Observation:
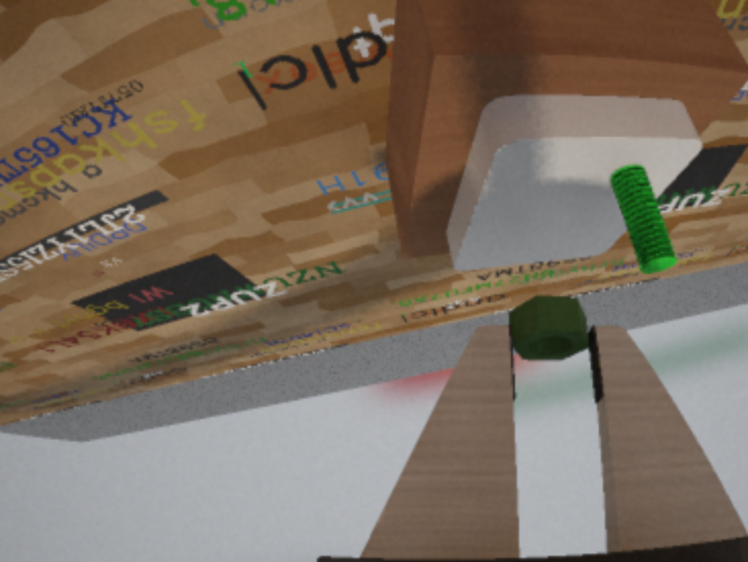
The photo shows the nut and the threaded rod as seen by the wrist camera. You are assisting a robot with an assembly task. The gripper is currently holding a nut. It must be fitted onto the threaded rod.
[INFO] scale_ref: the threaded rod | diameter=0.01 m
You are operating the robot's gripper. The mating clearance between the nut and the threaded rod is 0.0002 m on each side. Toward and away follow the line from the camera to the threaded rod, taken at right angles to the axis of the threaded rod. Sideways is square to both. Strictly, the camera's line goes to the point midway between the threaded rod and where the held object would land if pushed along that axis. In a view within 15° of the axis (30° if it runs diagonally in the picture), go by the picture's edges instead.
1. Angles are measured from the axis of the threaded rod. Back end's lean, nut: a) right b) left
b

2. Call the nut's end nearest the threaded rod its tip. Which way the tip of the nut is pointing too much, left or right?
It points too much to the right.

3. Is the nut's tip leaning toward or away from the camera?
It's leaning away from the camera.

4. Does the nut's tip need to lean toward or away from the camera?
It needs to lean toward the camera.

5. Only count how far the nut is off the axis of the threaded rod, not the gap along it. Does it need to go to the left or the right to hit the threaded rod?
right

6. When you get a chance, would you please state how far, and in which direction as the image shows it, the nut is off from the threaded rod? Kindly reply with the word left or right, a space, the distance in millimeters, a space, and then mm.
left 28.5 mm
